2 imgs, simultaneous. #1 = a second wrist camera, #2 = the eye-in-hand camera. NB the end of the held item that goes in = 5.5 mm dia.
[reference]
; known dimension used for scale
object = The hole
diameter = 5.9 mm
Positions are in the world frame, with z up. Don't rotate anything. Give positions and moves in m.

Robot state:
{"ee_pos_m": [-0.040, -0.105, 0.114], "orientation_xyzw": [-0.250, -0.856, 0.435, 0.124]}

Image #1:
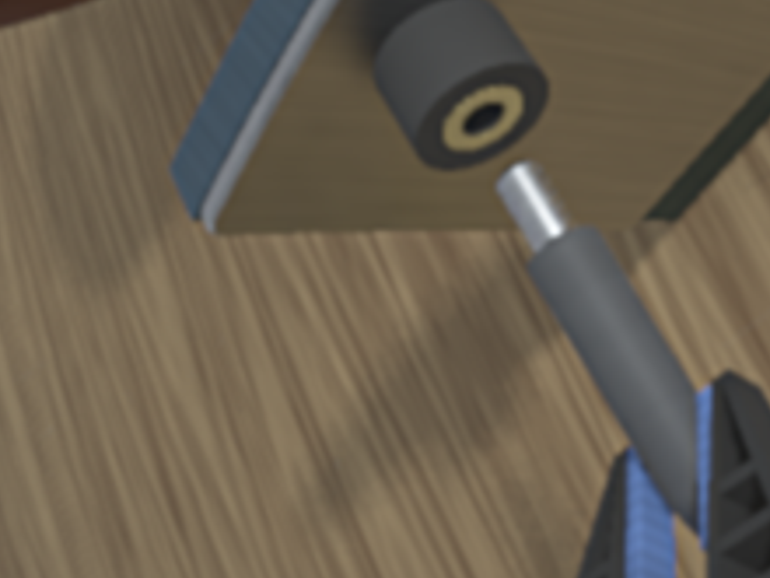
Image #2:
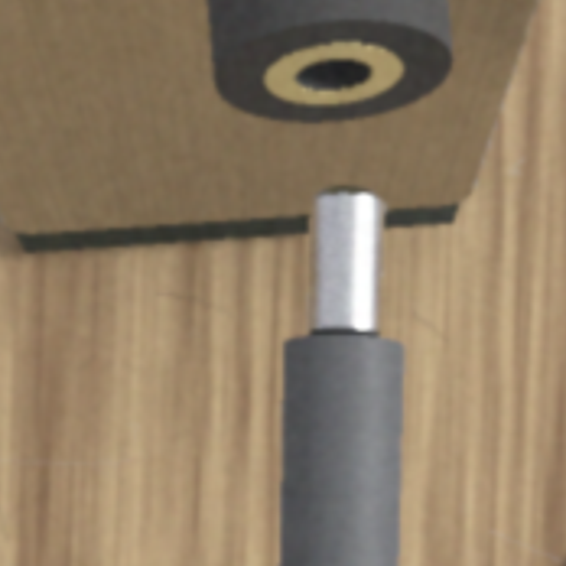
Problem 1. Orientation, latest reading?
[-0.250, -0.856, 0.435, 0.124]
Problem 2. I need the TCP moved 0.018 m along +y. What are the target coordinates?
[-0.040, -0.087, 0.114]
